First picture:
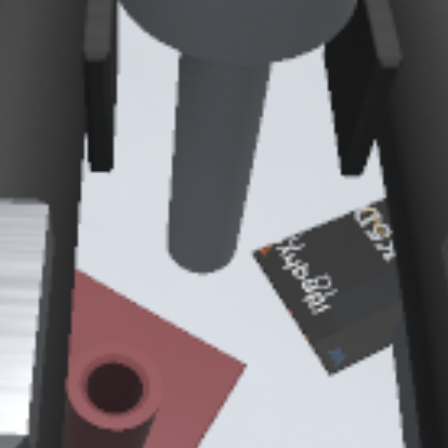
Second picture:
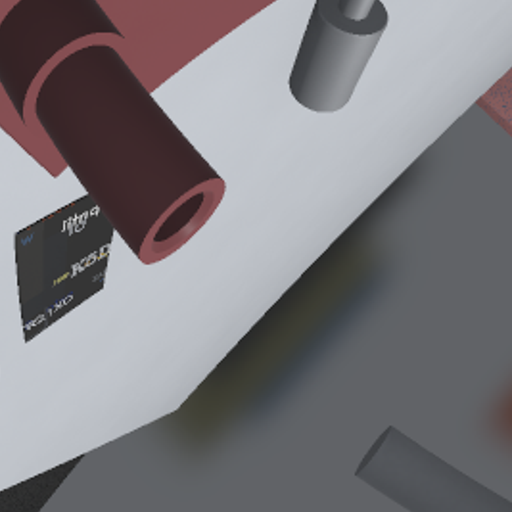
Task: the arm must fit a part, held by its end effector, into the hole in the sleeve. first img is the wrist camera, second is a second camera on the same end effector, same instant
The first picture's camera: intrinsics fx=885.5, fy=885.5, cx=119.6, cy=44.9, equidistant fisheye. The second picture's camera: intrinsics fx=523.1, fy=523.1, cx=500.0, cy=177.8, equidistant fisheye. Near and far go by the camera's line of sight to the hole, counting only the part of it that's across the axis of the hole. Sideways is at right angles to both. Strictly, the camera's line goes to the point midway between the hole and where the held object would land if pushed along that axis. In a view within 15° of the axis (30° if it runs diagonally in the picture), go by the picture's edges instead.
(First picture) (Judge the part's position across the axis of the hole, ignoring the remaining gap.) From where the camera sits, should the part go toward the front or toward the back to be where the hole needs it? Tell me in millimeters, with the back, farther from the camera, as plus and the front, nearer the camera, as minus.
-4.4 mm

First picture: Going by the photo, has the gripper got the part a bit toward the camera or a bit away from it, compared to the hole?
A bit away from the camera, 4.4 mm.

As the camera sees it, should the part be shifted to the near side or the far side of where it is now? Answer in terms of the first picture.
the near side

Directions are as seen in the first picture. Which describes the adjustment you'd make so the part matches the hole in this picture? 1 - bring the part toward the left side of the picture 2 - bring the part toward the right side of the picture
1

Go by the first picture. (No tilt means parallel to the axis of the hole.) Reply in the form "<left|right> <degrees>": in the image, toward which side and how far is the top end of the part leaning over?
left 5.2

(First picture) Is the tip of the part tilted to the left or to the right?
The tip is tilted to the right.

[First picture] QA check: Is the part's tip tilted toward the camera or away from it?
The tip is tilted 4.3° away from the camera.
